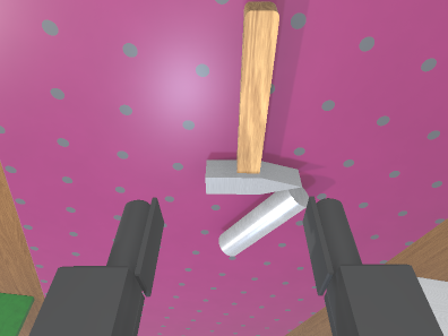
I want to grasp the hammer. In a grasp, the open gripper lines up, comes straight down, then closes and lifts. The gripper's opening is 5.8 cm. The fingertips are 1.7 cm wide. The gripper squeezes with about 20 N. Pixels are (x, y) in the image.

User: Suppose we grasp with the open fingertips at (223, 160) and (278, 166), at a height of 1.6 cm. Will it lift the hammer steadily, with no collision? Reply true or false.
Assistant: true
